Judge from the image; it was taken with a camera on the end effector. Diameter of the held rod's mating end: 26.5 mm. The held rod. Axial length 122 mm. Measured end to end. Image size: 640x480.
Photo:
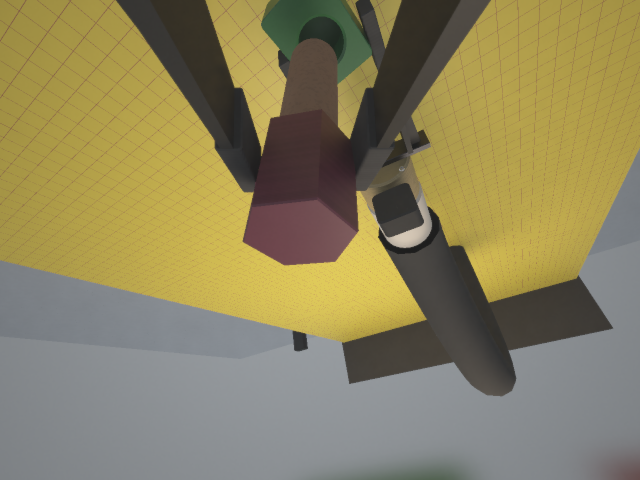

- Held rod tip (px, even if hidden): (314, 63)
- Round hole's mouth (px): (321, 44)
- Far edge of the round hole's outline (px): (322, 69)
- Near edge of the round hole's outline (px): (319, 17)
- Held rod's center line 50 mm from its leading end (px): (309, 113)
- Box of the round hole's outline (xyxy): [298, 17, 344, 69]
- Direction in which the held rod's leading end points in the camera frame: [0.04, -0.81, 0.59]
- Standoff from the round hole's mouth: 19 mm
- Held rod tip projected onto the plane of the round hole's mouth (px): (313, 51)

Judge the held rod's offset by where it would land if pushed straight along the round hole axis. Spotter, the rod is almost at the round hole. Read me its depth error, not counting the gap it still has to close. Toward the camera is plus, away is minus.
-3 mm

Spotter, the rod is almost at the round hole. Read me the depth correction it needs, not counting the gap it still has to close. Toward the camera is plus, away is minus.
+3 mm

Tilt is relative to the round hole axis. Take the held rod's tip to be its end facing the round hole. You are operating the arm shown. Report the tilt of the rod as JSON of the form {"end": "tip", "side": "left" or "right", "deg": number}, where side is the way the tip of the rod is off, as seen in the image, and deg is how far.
{"end": "tip", "side": "right", "deg": 3}

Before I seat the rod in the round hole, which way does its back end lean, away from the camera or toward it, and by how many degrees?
Away from the camera, by 3 degrees.

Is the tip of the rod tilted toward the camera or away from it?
toward

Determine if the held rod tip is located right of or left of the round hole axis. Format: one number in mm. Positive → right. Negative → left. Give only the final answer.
-5

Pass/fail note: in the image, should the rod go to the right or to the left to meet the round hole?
To the right
